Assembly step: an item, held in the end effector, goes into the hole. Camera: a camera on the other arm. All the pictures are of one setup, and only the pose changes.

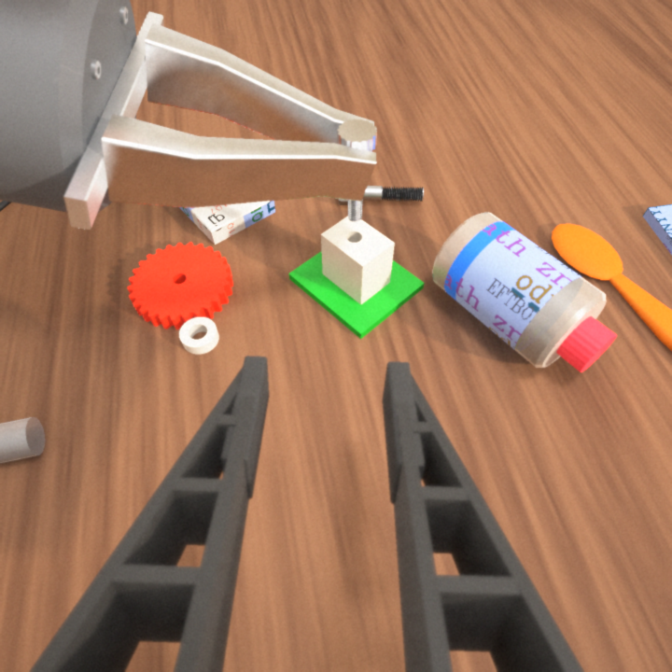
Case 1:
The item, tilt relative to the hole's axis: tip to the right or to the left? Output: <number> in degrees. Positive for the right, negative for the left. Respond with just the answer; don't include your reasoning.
0
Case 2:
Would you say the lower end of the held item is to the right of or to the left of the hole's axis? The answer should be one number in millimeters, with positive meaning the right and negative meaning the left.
0.0
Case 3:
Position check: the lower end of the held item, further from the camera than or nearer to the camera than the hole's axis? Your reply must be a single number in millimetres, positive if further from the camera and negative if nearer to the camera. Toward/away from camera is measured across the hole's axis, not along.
0.0
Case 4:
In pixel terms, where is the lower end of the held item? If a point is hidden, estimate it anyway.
(354, 217)

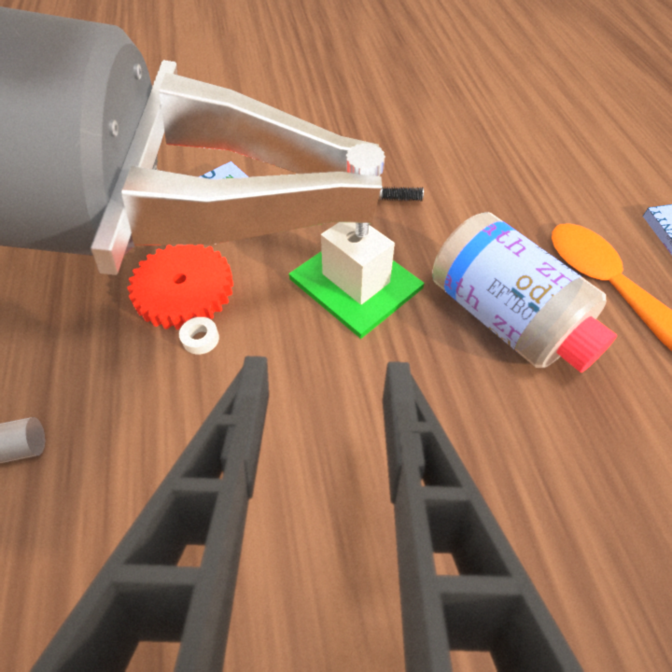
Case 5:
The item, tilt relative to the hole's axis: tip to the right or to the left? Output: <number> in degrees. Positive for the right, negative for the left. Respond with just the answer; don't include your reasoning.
0
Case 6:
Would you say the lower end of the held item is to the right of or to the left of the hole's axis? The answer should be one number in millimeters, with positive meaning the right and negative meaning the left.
3.3
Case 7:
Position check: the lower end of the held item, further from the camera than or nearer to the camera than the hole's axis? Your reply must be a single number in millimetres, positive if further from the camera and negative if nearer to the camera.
0.3
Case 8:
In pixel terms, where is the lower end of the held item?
(361, 232)

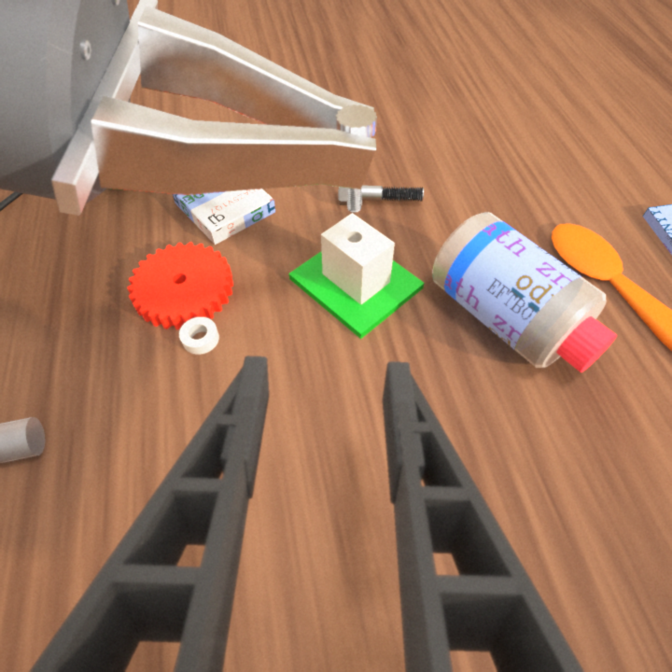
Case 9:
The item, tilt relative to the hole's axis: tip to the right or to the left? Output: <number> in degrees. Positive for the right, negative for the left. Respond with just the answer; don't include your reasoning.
0
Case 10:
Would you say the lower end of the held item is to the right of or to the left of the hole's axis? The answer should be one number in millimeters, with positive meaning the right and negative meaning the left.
-0.4
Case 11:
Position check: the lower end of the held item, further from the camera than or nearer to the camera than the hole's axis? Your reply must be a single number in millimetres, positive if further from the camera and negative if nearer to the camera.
-0.4
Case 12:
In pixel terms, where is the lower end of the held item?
(354, 207)
